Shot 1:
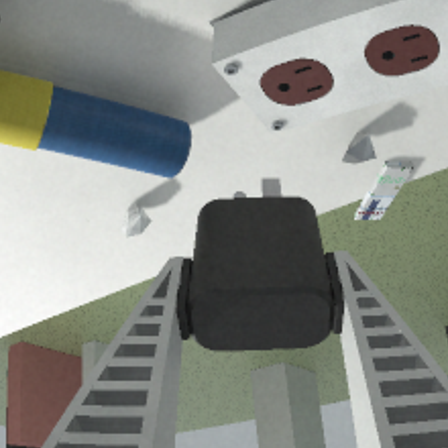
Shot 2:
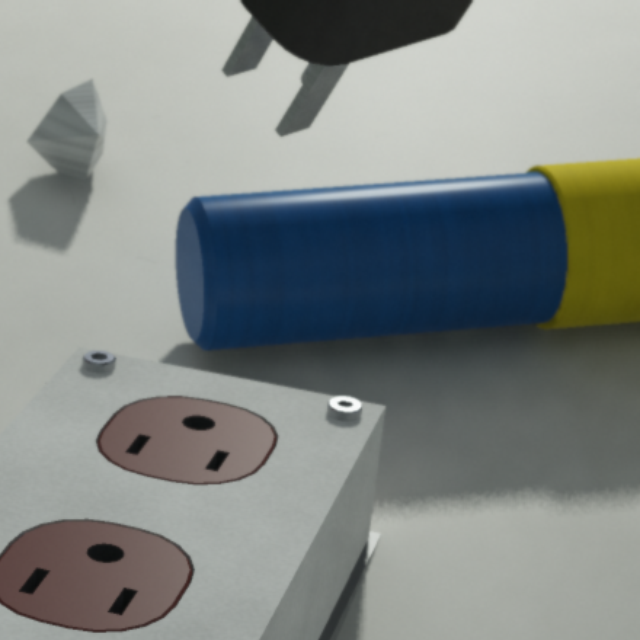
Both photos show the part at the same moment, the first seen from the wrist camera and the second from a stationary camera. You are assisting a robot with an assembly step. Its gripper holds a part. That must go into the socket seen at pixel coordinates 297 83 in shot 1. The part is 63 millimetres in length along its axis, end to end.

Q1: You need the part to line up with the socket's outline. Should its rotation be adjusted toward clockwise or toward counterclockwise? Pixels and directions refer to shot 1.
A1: It should be adjusted toward counterclockwise.
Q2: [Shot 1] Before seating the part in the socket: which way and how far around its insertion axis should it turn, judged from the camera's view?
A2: counterclockwise 26°
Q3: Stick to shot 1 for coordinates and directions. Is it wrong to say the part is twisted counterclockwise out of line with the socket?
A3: Yes
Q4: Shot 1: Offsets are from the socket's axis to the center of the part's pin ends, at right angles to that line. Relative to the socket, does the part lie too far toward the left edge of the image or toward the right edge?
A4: It lies too far toward the left edge.
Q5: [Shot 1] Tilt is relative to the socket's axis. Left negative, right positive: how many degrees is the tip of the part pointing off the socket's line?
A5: -2°
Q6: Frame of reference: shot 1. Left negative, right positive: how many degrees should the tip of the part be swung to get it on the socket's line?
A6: 2°
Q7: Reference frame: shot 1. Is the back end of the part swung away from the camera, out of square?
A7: No
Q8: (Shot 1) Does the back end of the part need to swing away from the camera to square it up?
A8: Yes
